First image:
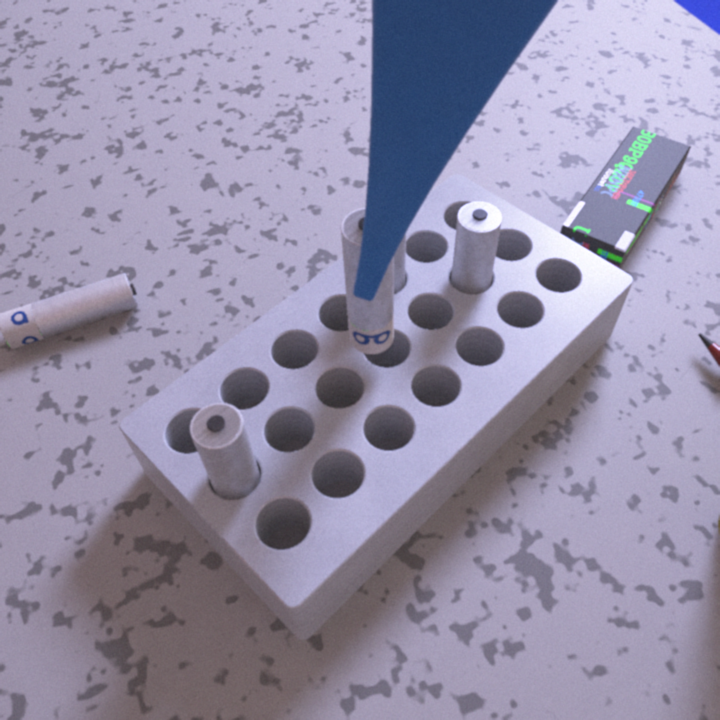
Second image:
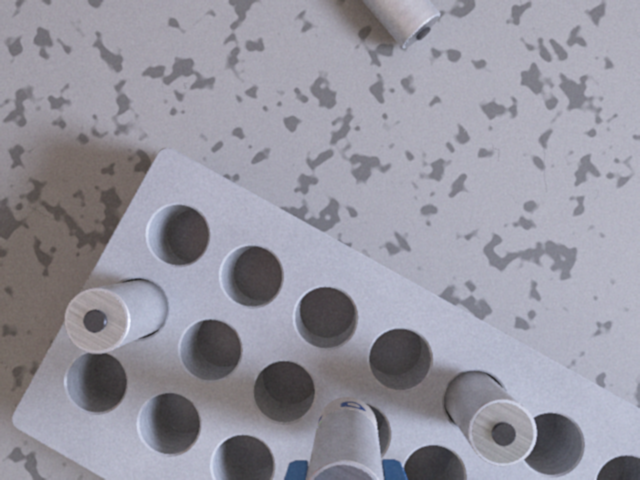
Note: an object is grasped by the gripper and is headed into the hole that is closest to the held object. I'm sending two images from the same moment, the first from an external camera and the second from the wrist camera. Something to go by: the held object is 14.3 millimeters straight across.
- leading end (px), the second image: (347, 426)
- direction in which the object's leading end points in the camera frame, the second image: [0.05, 0.01, 1.00]
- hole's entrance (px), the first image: (386, 347)
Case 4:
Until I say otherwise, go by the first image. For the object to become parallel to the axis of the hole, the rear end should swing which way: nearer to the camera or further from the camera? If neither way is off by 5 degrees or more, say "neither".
neither
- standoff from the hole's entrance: 8.3 mm
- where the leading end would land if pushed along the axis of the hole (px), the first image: (372, 351)
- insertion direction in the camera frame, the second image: [0.03, 0.01, 1.00]
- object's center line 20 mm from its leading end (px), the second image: (346, 450)
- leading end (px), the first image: (371, 336)
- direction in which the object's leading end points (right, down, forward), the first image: [0.04, 0.57, 0.82]
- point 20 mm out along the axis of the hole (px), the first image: (386, 309)
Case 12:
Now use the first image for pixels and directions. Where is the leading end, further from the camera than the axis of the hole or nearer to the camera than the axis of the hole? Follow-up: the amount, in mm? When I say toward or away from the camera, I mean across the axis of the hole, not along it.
nearer, 1.7 mm
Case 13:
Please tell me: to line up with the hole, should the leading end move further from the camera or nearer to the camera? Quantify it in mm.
further, 1.7 mm
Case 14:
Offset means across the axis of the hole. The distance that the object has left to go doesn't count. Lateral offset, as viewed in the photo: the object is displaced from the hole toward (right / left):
Left
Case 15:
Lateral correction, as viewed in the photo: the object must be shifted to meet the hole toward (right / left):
Right
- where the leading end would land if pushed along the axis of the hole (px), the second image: (346, 417)
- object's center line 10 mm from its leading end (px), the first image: (370, 317)
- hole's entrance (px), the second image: (358, 434)
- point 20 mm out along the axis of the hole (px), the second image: (360, 458)
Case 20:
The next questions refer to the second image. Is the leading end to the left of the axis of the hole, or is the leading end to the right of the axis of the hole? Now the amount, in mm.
left, 3.0 mm
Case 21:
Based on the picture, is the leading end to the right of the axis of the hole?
no
